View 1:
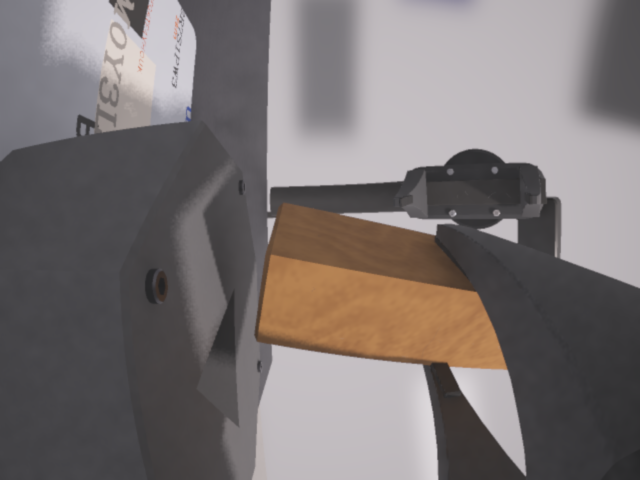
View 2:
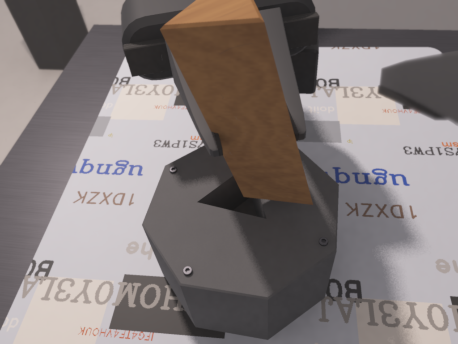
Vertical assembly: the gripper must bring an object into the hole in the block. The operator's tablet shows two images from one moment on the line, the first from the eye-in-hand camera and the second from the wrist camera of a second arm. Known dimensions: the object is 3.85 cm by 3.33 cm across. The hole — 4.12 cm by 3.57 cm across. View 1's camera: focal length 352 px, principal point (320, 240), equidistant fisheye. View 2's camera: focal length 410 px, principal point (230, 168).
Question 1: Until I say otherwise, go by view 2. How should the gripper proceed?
Tilt the object's rear end 13° right and 3° farther from the camera, pivoting on its tip. Shift the object 0.0253 m left and 0.0027 m farther from the camera. Then push it straight in.
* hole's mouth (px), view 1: (225, 367)
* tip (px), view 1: (265, 266)
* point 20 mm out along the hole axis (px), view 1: (305, 368)
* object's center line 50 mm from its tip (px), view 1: (456, 299)
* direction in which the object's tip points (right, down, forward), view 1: [-0.97, -0.19, -0.11]
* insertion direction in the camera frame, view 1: [-1.00, 0.02, -0.03]
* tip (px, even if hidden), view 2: (282, 184)
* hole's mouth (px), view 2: (237, 193)
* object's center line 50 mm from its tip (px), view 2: (261, 123)
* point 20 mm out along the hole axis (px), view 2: (235, 171)
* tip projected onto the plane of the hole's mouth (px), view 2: (281, 196)
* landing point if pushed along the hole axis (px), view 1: (219, 266)
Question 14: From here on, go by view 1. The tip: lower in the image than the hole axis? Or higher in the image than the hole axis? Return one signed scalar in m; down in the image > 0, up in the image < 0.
-0.0247
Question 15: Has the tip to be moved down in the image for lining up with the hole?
yes
